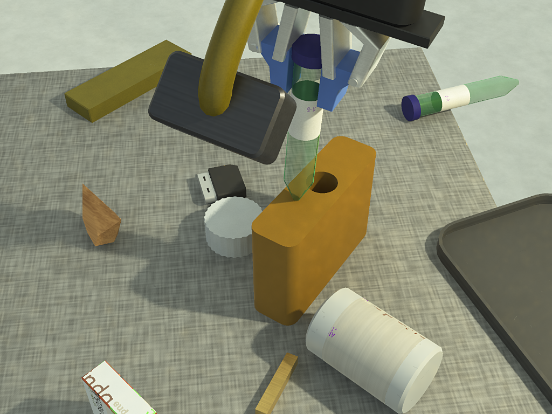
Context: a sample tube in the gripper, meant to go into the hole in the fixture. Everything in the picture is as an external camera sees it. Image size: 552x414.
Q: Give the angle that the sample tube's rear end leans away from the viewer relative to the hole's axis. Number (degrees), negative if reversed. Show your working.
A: If it were straight, the sample tube would be seen about 46° from end-on
It's seen about 45° from end-on
Its rear end leans 46 - 45 = 1° toward the viewer, so its leading end points away from the viewer
Final answer: -1
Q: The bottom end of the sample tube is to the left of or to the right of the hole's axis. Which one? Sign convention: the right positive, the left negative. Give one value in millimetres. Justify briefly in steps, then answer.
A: Leading end at (296, 198), hole at (321, 182)
Gap along the axis ≈ 0.3 mm
Pushed straight in, it lands at (296, 198)
Its miss has a component of 24.6 px to the left
Scale that way ≈ 1.51 px/mm
Offset = 24.6 / 1.51 = 16.3 mm
Final answer: -16.3
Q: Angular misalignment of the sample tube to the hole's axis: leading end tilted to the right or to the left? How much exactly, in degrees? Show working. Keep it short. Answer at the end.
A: Leading end at (296, 198)
50 mm back along its center line: (302, 140)
If it were straight, that would be at (298, 138)
The difference has a component of 4.9 px to the right
At about 1.65 px/mm, that's 4.9 / 1.65 = 3.0 mm
Its rear end leans asin(3.0 / 50) = 3° that way, so its leading end points to the left
Final answer: Left, 3°
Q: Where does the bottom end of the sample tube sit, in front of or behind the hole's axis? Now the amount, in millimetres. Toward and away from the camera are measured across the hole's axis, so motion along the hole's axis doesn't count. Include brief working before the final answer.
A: Leading end at (296, 198), hole at (321, 182)
Gap along the axis ≈ 0.3 mm
Pushed straight in, it lands at (296, 198)
Its miss has a component of 17.3 px toward the viewer
Scale that way ≈ 1.03 px/mm
Offset = 17.3 / 1.03 = 16.8 mm
Final answer: In front, 16.8 mm
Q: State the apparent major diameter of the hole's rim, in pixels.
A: 32 px
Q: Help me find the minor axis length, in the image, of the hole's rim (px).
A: 21 px
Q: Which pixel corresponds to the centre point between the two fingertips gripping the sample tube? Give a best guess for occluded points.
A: (308, 91)
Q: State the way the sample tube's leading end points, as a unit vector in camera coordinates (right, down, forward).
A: [-0.06, 0.69, 0.72]
